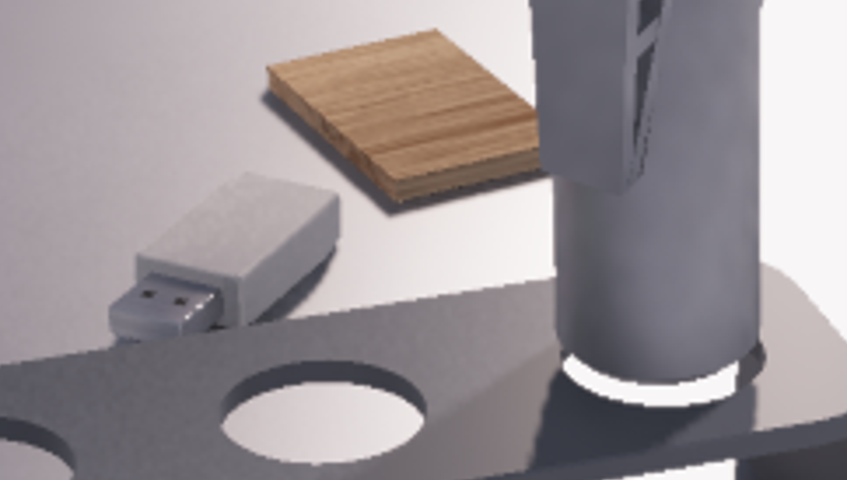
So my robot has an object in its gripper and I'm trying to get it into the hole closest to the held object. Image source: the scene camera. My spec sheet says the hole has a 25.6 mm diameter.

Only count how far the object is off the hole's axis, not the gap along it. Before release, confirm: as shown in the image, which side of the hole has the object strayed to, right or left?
Left
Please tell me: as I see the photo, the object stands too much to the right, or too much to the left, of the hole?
Too much to the left
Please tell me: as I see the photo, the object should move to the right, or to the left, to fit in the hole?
To the right
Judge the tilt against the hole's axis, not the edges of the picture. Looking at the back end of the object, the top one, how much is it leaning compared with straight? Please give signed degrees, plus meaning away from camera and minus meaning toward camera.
-2°
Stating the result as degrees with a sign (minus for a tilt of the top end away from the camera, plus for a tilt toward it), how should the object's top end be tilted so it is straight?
-2°
